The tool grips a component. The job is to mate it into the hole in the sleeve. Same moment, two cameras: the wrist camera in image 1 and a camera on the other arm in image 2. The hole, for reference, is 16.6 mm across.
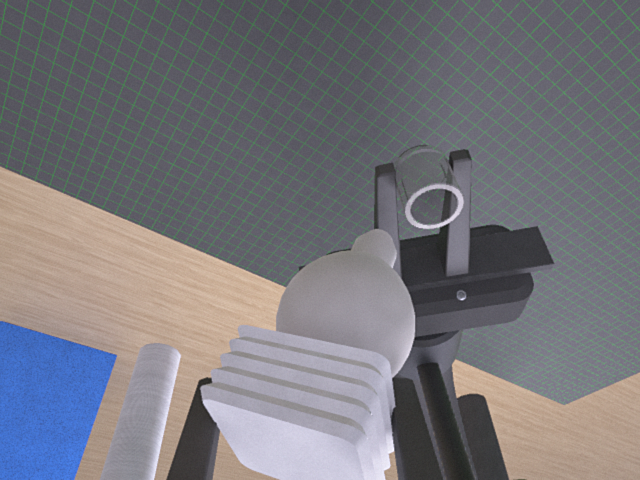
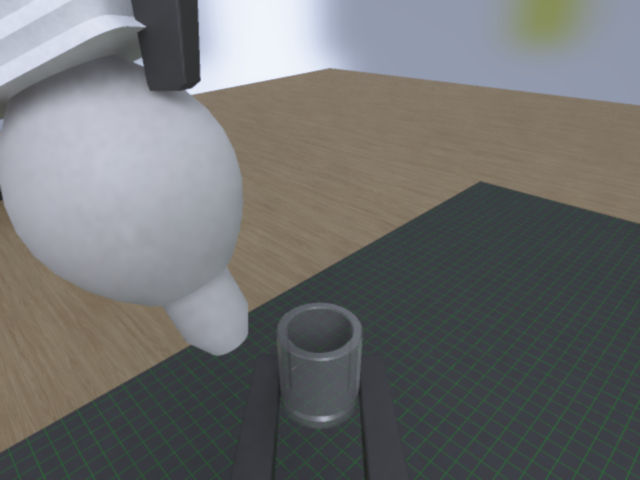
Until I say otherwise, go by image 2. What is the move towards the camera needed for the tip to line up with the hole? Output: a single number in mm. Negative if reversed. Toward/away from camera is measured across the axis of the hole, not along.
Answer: -5.3

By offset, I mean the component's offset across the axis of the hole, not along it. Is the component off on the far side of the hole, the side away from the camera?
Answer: No

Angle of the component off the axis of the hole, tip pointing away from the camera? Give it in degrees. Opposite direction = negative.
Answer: -8.8

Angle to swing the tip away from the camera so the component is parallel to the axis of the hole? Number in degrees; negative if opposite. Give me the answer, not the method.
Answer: 8.8

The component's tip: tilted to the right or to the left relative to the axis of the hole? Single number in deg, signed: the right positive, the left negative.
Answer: 22.5

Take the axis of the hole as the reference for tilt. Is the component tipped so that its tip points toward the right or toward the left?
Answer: Its tip points toward the right.
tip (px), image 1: (379, 239)
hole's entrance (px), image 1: (434, 207)
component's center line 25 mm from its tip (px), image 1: (359, 287)
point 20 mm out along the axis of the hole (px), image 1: (448, 246)
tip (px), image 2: (229, 340)
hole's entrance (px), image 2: (319, 328)
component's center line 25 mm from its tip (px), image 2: (173, 251)
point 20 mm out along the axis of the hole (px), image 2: (319, 261)
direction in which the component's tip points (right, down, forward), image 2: [0.40, 0.84, 0.38]
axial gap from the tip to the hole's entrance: 3.3 mm
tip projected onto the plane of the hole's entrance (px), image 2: (230, 351)
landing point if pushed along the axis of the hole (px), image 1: (378, 233)

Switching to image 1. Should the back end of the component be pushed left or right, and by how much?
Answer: Right, 22.3°

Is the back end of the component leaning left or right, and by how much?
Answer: Left, 22.3°
